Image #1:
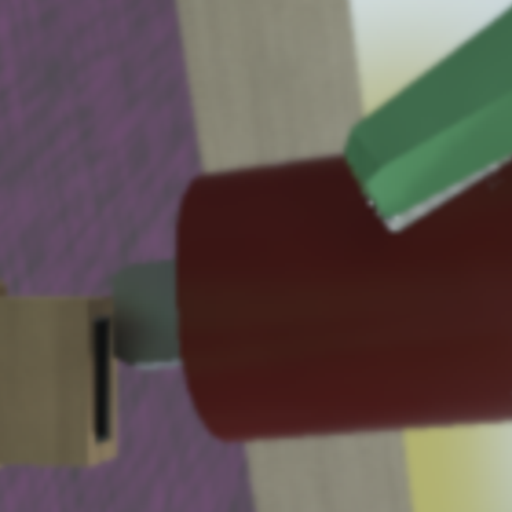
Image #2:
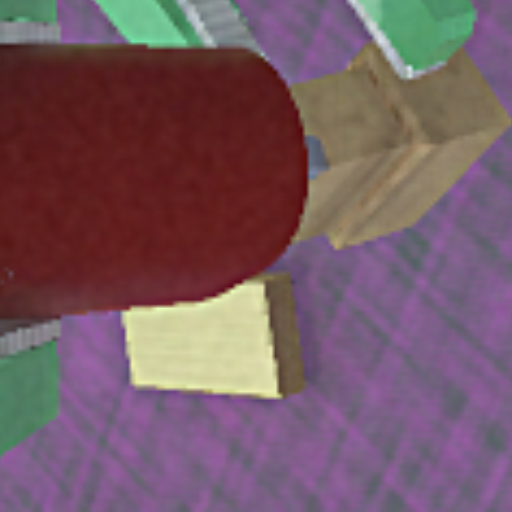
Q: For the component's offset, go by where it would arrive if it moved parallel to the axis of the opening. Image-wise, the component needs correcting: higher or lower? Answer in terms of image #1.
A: Lower

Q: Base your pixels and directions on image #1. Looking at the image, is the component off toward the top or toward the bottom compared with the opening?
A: It's off toward the top of the image.

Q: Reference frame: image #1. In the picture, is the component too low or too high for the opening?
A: It's too high in the picture.

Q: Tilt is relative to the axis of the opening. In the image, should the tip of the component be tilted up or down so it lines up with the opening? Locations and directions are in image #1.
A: up

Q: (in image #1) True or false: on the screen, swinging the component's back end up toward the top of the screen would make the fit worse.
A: True

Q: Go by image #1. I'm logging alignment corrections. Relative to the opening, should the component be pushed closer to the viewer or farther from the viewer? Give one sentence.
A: It should be pushed closer to the viewer.

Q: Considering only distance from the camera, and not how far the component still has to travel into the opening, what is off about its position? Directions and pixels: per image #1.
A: It is too far from the camera

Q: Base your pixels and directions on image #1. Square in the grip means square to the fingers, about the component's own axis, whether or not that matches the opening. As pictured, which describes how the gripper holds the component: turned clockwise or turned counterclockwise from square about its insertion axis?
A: It's held turned counterclockwise from square.

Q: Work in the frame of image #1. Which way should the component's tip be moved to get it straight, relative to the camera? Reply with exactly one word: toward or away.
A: toward

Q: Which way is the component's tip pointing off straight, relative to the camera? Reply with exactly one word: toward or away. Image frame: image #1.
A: away

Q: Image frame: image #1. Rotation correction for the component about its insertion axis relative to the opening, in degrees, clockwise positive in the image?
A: -12
